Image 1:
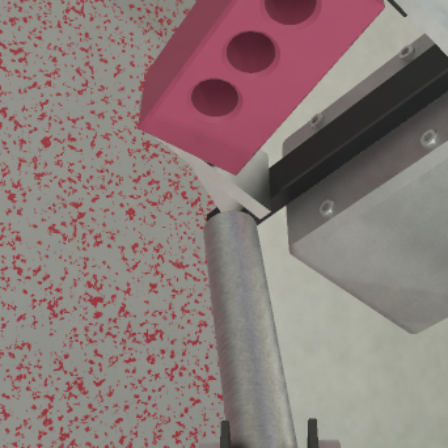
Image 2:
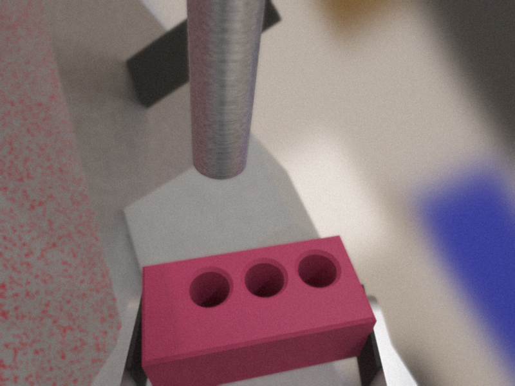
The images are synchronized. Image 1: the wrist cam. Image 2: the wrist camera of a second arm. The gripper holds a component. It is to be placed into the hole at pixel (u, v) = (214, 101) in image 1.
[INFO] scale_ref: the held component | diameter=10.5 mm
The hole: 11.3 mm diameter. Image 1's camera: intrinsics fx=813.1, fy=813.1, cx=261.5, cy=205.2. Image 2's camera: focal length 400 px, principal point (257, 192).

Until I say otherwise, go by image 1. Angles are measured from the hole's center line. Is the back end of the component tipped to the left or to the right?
right
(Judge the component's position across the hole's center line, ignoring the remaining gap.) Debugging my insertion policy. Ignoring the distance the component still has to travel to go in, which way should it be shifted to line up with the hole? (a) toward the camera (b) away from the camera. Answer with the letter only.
b
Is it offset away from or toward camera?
Toward
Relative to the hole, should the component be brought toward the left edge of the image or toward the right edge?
It should be brought toward the left edge.
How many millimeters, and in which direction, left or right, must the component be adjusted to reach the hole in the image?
4.0 mm, left
